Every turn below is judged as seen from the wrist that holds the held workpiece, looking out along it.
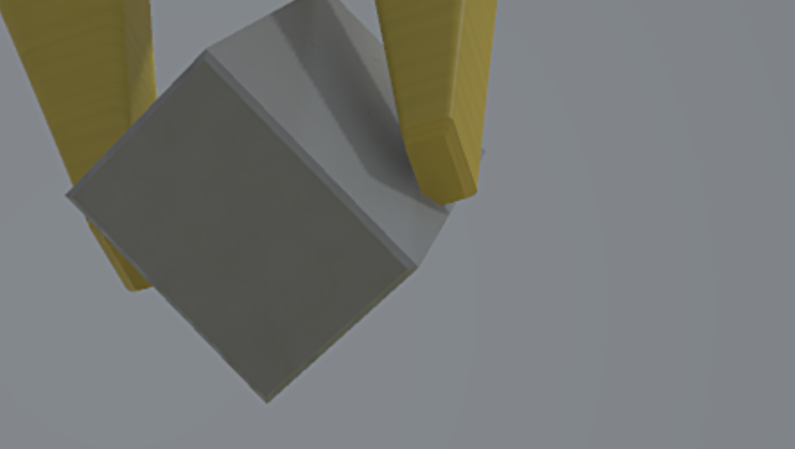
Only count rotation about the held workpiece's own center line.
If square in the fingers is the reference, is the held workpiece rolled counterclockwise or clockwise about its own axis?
Clockwise

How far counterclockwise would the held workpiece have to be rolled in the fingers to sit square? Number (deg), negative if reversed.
27.9

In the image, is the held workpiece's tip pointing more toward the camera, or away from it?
Toward
